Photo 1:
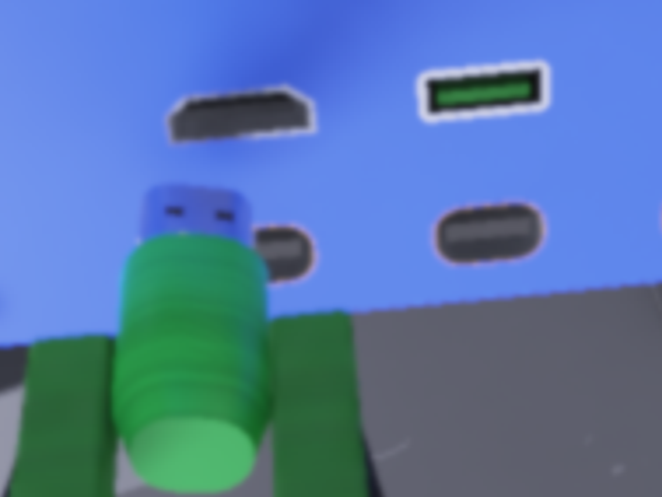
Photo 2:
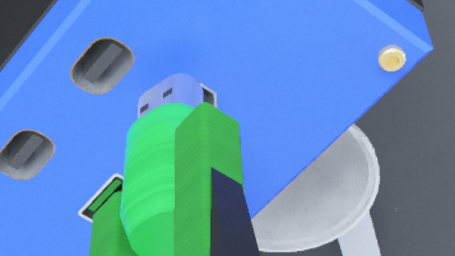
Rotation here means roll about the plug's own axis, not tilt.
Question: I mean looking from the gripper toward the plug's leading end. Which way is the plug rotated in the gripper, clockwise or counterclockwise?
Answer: clockwise

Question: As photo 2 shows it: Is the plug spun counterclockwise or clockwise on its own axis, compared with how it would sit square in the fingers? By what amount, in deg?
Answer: 14 degrees clockwise
